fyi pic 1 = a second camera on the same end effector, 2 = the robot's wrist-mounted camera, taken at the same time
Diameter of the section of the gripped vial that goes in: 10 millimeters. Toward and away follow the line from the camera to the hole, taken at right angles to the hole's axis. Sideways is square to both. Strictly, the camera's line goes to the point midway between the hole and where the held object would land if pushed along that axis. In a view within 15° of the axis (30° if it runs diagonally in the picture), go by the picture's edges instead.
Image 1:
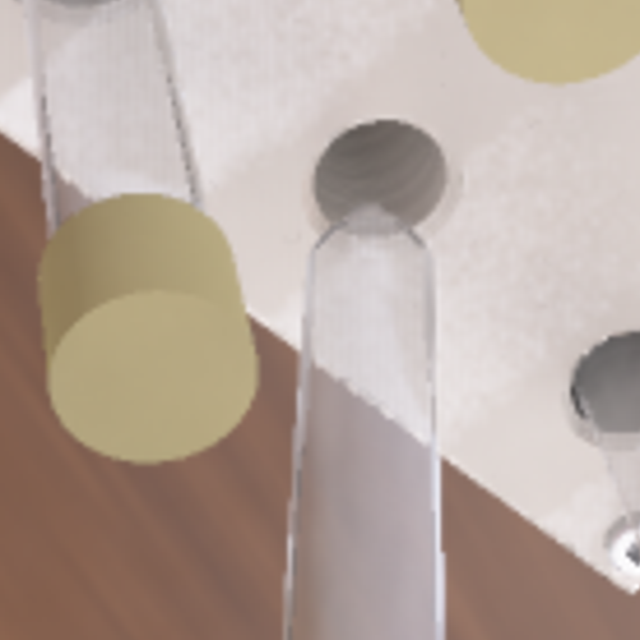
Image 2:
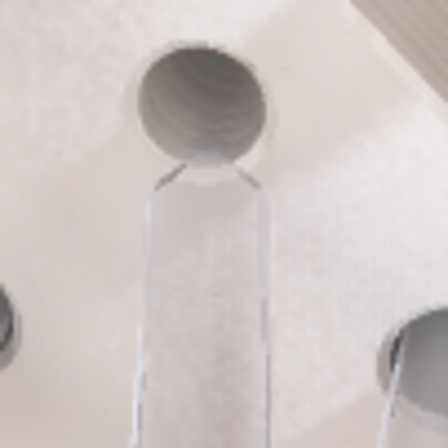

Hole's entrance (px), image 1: (382,186)
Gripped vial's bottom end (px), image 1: (371,217)
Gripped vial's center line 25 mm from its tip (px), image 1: (368,384)
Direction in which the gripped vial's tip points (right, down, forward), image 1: [0.00, -0.57, 0.82]
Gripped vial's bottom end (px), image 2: (208,161)
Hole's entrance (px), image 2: (199,112)
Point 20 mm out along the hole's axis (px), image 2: (152,218)
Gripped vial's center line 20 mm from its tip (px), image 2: (206,287)
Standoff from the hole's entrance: 7 mm
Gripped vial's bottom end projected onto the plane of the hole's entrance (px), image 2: (222,127)
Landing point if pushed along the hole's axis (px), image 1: (358,175)
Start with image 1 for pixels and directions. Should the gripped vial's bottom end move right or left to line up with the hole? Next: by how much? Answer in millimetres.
2 mm right
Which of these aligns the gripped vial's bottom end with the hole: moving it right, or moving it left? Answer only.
Right
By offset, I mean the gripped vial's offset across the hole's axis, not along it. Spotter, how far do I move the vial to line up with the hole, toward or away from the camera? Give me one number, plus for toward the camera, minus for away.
-2 mm
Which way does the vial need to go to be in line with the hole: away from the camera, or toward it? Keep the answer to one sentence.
It needs to go away from the camera.
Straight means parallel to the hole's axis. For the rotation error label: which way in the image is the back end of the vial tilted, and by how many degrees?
Left, 8.7°
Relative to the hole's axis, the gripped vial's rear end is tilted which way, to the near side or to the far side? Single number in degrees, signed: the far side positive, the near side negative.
-5.2
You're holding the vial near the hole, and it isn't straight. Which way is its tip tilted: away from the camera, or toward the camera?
away
